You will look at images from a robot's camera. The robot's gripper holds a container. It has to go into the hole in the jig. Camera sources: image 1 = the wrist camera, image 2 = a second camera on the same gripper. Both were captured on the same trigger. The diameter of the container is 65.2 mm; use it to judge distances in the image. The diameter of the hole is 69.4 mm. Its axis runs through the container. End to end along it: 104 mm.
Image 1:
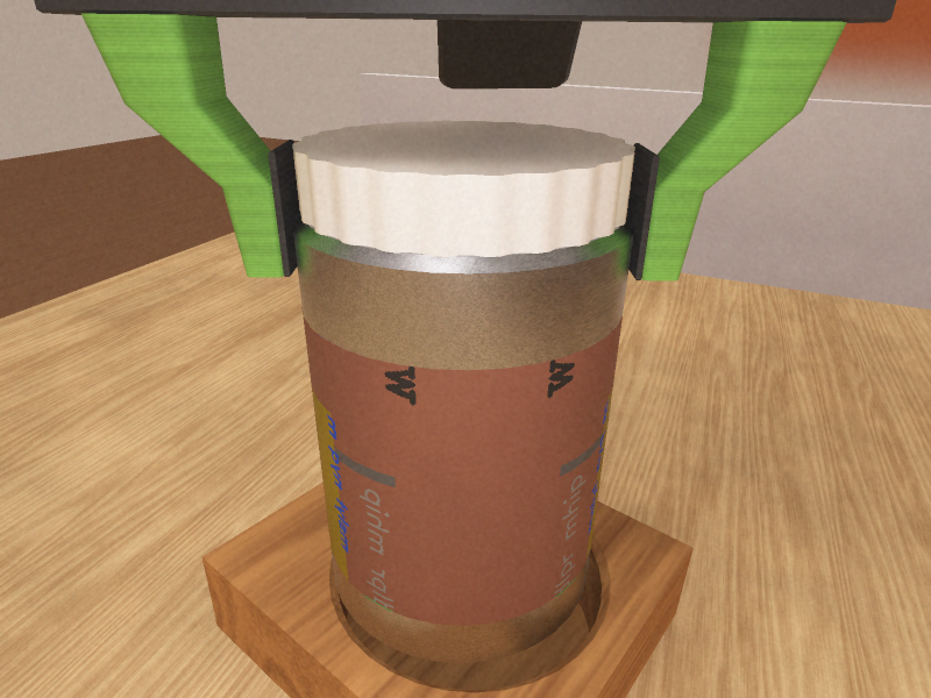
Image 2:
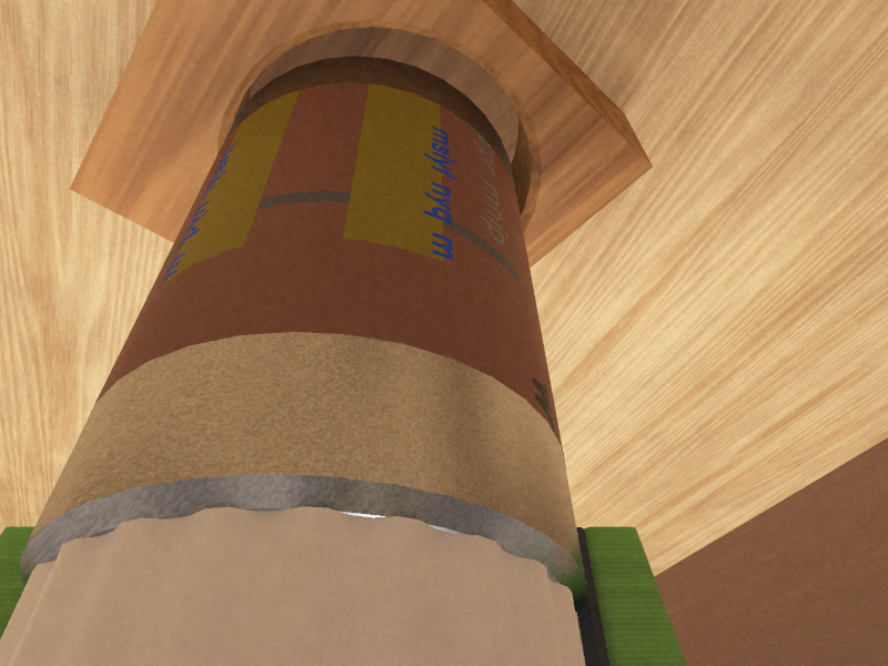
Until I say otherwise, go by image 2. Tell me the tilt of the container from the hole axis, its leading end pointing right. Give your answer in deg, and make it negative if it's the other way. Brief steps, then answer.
Leading end at (371, 199)
50 mm back along its center line: (350, 364)
If it were straight, that would be at (356, 364)
The difference has a component of 5.8 px left
At about 5.94 px/mm, that's 5.8 / 5.94 = 1.0 mm
Its rear end leans asin(1.0 / 50) = 1° that way, so its leading end points right
Final answer: 1
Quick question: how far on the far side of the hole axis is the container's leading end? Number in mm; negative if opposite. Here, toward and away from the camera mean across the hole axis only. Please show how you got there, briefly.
Image 2: leading end at (371, 199), hole at (382, 189)
Image 1: leading end at (460, 555), hole at (470, 561)
Let g be the gap along the axis, d the offset away from image 2's camera, and s the offset to the right in image 2
s ≈ -2.5 mm
In image 2 it looks 2.3 mm out along the axis: 0.54 g + 0.84 d + 0.01 s = 2.3
In image 1 it looks 1.3 mm out along the axis: 0.7 g - 0.72 d - 0.05 s = 1.3
Solving: g = 2.7 mm, d = 1.0 mm
Final answer: 1.0
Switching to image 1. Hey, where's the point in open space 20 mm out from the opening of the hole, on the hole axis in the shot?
(472, 502)
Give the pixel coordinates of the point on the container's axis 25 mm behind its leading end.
(461, 480)
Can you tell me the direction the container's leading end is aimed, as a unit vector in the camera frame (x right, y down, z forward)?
[-0.01, 0.89, 0.46]
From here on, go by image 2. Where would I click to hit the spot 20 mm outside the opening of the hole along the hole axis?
(379, 242)
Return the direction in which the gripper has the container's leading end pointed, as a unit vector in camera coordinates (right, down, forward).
[-0.02, -0.72, 0.69]
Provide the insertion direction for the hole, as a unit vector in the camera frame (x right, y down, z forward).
[-0.04, -0.72, 0.69]
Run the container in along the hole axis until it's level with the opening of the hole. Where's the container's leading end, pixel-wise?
(371, 192)
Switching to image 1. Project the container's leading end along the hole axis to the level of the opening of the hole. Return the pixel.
(460, 563)
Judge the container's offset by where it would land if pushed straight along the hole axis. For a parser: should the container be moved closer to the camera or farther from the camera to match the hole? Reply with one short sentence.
It should be moved farther from the camera.
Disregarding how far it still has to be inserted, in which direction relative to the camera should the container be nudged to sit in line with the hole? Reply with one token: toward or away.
away
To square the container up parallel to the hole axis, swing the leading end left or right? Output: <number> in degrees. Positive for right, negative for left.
-1
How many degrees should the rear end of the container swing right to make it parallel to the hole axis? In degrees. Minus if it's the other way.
1
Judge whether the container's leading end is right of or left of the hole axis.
Left
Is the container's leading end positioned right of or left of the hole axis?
Left
